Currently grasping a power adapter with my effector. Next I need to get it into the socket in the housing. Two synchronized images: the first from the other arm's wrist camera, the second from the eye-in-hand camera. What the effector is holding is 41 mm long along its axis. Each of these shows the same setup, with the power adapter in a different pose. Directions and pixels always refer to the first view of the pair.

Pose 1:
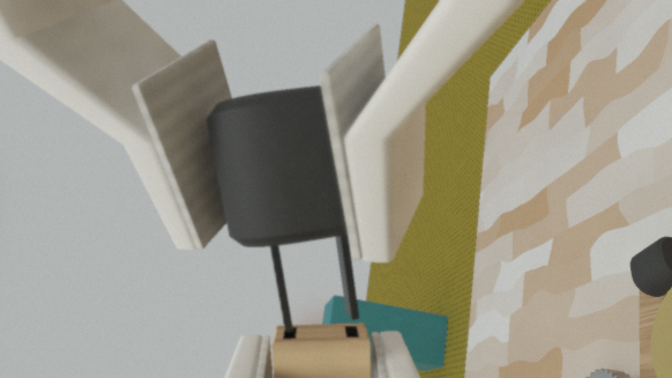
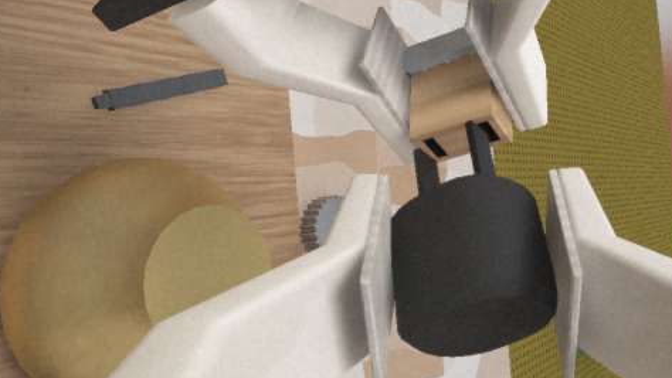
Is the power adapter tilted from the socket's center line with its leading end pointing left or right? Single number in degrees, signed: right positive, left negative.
7.2
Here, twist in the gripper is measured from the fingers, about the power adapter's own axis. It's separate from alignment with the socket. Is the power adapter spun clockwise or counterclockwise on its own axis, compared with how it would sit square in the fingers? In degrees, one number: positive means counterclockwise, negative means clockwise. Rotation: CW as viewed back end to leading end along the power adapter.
32.1
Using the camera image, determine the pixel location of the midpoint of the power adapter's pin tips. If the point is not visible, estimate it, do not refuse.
[320, 321]
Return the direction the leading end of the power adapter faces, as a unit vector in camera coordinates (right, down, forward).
[0.14, 0.95, 0.27]
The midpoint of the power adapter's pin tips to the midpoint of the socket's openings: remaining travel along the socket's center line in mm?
4 mm

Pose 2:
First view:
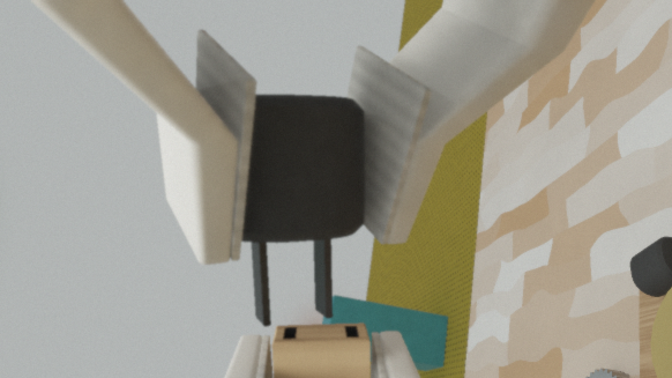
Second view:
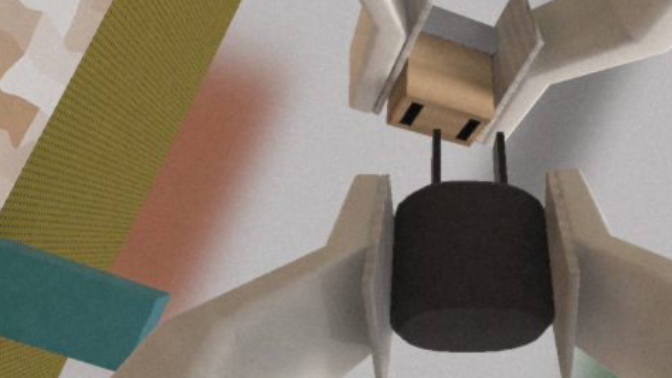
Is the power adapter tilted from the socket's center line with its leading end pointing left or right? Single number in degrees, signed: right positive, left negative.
0.0
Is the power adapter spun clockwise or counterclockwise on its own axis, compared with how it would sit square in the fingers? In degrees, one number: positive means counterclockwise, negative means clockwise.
-7.2
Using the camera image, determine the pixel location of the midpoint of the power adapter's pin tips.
[294, 318]
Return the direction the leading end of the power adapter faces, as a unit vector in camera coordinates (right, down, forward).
[0.01, 0.96, 0.29]
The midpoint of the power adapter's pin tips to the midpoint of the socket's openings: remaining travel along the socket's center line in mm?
4 mm

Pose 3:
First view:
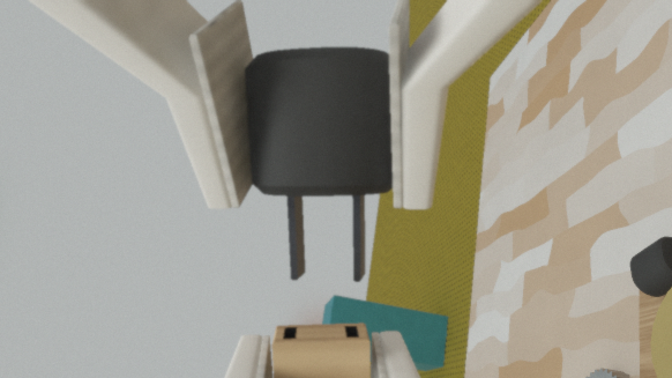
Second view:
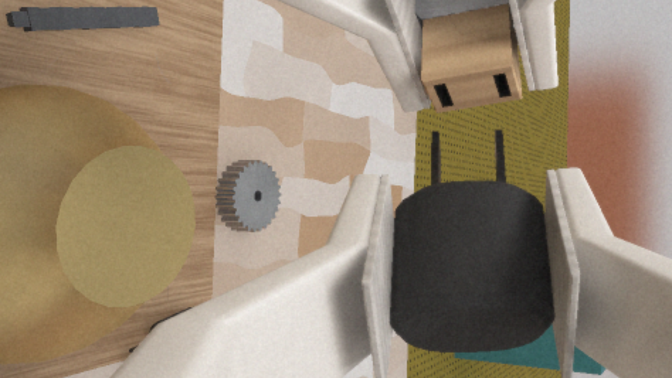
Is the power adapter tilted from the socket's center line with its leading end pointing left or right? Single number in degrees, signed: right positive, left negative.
0.4
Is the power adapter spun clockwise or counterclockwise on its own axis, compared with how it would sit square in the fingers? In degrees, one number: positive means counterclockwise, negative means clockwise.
0.0
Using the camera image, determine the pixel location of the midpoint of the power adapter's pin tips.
[328, 278]
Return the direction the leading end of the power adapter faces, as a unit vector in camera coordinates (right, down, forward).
[0.02, 0.96, 0.30]
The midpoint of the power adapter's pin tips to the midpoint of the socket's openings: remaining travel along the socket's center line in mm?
11 mm
